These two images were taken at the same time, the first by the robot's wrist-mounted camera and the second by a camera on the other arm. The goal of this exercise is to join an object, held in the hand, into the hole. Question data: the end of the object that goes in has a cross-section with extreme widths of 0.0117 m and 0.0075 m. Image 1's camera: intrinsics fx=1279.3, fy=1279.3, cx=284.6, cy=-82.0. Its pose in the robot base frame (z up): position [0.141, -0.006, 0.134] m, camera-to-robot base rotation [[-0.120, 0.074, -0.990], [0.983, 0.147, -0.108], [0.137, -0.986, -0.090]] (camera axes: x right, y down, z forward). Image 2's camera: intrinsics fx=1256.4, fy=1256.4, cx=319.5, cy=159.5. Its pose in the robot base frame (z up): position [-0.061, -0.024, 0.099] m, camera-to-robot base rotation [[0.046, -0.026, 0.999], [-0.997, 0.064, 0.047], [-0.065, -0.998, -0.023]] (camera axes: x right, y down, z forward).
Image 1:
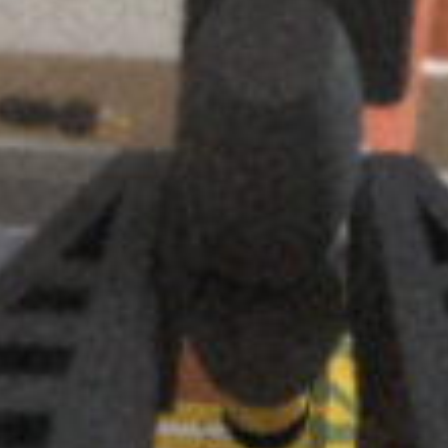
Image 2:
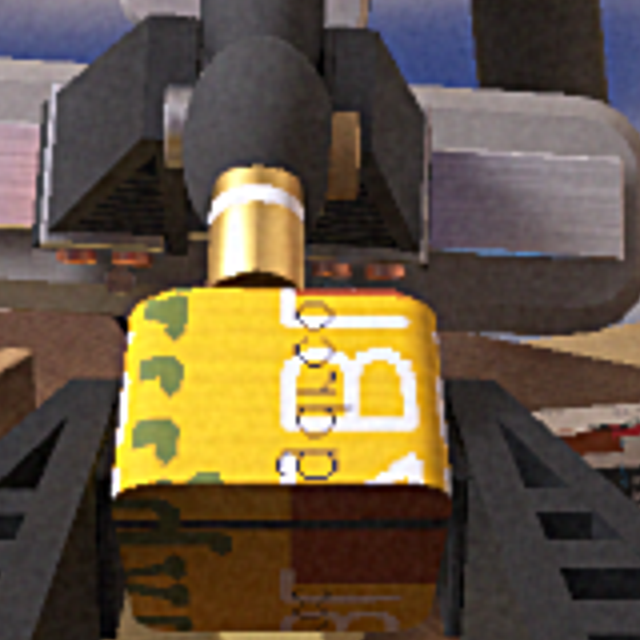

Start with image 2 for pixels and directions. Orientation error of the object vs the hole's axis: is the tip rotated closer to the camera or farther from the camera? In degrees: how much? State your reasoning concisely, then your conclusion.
Tip at [255, 315]
30 mm back along its center line: [261, 50]
If it were straight, that would be at [261, 50]
The difference has a component of 0.0 px closer to the camera
At about 7.98 px/mm, that's 0.0 / 7.98 = 0.0 mm
Its tail end leans asin(0.0 / 30) = 0° that way
Final answer: 0°

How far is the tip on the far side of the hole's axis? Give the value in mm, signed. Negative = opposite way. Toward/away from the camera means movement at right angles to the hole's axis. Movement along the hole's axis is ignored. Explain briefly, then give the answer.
Image 2: tip at [255, 315], hole at [252, 364]
Image 1: tip at [266, 366], hole at [267, 385]
Let g be the gap along the axis, d the offset away from image 2's camera, and s the offset to the right in image 2
s ≈ 0.1 mm
In image 2 it looks 3.7 mm out along the axis: 0.83 g - 0.55 d = 3.7
In image 1 it looks 1.6 mm out along the axis: 0.36 g - 0.93 d + 0.04 s = 1.6
Solving: g = 4.5 mm, d = 0.0 mm
Final answer: 0.0

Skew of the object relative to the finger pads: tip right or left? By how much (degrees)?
0°

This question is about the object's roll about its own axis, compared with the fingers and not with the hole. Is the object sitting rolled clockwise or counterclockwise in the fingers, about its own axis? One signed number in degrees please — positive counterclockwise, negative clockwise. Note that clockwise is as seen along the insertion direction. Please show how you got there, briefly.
Across its tip, its midline runs from [209, 314] to [301, 315]
Square in the fingers, that would run from [209, 312] to [301, 317]
So it's rolled about 3° clockwise
Final answer: -3
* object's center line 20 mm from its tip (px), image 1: [267, 260]
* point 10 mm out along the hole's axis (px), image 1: [268, 339]
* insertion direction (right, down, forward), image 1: [-0.02, 0.66, 0.75]
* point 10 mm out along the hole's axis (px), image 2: [255, 258]
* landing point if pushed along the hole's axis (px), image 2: [254, 364]
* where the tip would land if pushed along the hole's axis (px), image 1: [266, 385]
